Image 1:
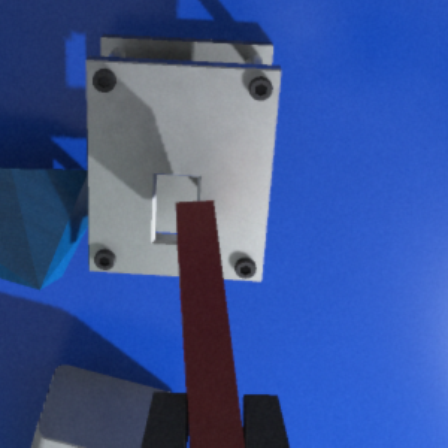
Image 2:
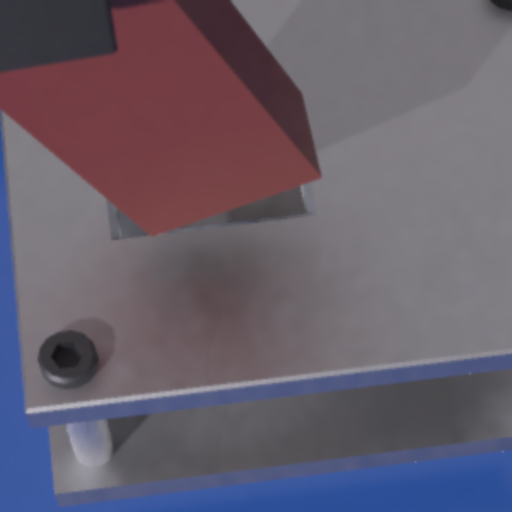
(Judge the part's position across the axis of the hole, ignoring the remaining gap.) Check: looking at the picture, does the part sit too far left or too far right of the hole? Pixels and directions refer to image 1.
Too far right
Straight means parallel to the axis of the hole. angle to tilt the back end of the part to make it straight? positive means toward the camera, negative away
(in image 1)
+19°
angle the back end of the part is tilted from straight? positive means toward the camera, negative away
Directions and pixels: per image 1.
-19°
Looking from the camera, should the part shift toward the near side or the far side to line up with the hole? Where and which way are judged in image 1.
Far side
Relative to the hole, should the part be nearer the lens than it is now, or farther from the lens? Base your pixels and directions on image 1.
Farther
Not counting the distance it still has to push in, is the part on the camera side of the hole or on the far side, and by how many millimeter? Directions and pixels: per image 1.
On the camera side, 3 mm.
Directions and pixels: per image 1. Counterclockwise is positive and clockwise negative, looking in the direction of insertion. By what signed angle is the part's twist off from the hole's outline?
+3°
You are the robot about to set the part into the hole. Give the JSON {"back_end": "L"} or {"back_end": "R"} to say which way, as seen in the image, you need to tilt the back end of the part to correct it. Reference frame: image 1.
{"back_end": "L"}
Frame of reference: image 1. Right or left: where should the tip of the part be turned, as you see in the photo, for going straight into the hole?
right
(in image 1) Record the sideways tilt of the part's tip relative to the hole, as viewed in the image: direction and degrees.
Left, 7°
